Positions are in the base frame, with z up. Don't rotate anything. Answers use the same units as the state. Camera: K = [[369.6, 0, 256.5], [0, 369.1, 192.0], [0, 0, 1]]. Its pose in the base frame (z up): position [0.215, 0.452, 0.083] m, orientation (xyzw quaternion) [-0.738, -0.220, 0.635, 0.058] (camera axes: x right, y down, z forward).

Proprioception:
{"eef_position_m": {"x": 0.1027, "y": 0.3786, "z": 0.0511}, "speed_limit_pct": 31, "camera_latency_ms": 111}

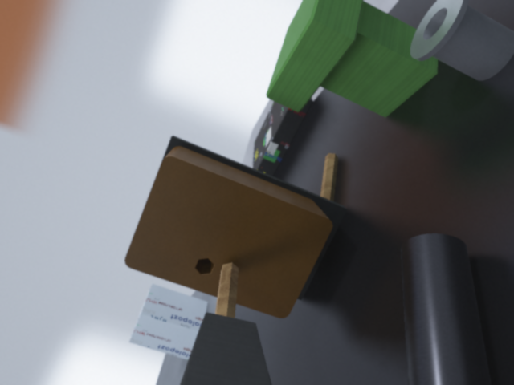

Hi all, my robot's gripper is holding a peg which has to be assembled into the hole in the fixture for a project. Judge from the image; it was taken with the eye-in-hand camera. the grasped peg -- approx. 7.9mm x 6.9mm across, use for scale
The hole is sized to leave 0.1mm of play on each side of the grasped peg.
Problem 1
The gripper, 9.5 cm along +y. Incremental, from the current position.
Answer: {"x": 0.0000, "y": 0.0950, "z": 0.0000}
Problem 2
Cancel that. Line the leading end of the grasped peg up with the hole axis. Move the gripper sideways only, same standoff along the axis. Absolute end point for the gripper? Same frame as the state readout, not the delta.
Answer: {"x": 0.1027, "y": 0.3752, "z": 0.0615}
